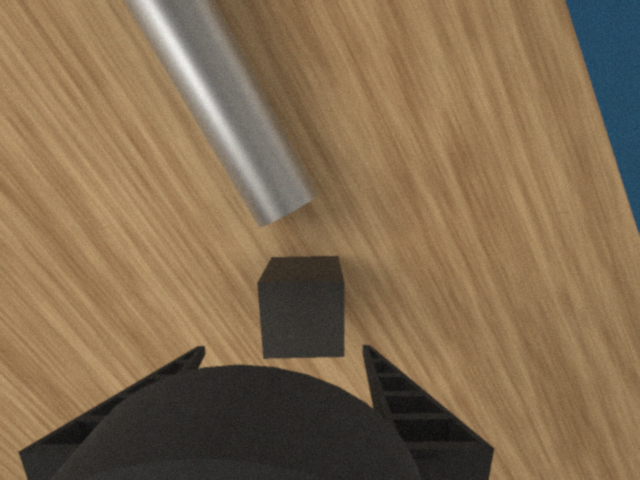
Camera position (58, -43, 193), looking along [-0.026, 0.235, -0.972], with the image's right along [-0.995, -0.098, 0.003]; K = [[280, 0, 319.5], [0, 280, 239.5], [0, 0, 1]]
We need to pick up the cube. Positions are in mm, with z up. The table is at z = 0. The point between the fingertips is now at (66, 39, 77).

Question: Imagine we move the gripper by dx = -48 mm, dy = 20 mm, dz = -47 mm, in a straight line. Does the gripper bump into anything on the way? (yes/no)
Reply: yes

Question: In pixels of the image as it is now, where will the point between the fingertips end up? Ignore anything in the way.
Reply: (363, 337)

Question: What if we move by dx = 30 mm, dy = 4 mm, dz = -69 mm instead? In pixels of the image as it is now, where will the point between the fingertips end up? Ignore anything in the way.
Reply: (252, 291)

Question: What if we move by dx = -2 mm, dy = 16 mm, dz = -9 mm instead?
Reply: (287, 365)
